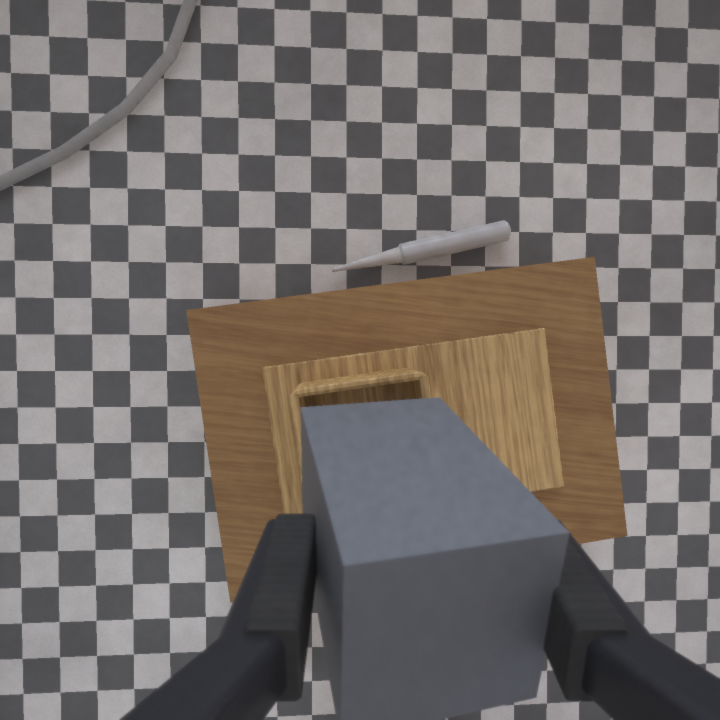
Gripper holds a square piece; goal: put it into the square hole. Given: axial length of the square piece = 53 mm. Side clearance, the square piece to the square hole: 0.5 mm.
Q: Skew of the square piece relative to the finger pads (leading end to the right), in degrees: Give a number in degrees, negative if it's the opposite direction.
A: -13
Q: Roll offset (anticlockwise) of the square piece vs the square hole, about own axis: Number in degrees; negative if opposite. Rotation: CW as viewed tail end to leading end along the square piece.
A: -7
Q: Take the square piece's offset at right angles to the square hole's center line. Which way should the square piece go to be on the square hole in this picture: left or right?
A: right
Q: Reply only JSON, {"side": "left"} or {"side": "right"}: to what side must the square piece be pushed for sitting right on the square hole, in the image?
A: {"side": "right"}
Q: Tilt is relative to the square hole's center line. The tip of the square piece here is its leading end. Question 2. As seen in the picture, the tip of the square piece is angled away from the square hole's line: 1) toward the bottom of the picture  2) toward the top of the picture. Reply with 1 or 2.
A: 2
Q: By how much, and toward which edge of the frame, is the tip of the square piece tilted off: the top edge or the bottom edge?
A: 17° toward the top edge
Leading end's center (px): (370, 464)
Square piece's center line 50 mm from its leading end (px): (445, 626)
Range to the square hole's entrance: 14.4 cm
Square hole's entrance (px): (368, 449)
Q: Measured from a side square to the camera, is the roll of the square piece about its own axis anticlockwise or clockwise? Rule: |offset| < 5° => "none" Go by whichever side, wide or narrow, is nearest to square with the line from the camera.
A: Clockwise
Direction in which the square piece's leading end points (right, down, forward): [-0.23, -0.32, 0.92]
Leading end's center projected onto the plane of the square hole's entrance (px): (364, 449)
